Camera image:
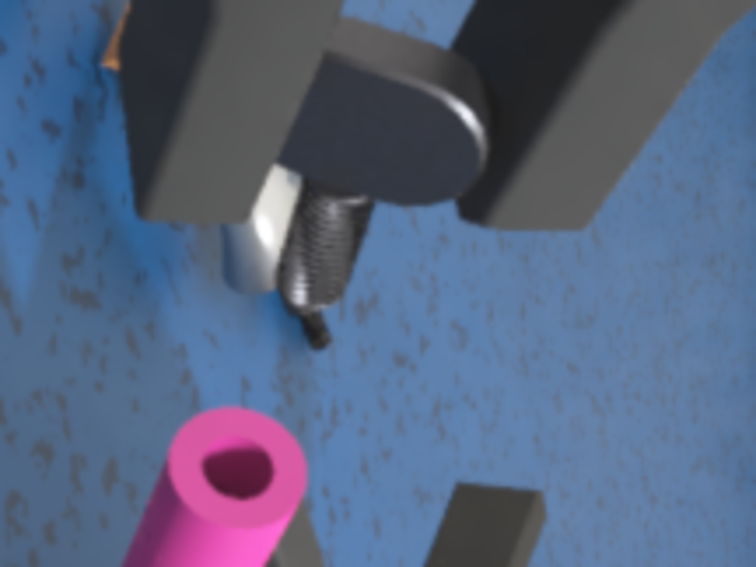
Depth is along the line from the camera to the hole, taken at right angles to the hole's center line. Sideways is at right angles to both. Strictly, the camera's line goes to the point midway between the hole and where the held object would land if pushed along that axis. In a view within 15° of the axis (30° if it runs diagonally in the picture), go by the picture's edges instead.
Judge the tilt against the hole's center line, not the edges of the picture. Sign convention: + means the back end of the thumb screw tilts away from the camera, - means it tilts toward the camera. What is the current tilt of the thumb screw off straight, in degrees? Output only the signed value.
-3
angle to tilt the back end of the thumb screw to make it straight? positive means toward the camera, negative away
-3°
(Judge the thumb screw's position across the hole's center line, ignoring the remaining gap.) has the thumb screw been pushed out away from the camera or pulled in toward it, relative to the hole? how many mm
pulled in toward the camera, 1 mm
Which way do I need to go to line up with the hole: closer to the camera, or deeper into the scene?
Deeper into the scene.
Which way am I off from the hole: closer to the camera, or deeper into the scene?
Closer to the camera.
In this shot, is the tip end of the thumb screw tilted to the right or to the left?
It's tilted to the right.
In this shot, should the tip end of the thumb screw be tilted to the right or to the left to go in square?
It should be tilted to the left.
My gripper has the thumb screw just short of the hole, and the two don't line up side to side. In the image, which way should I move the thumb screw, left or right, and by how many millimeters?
Right, 1 mm
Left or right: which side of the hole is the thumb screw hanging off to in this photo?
left
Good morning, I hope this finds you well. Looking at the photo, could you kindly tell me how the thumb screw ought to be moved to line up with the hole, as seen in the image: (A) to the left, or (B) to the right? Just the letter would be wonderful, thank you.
B
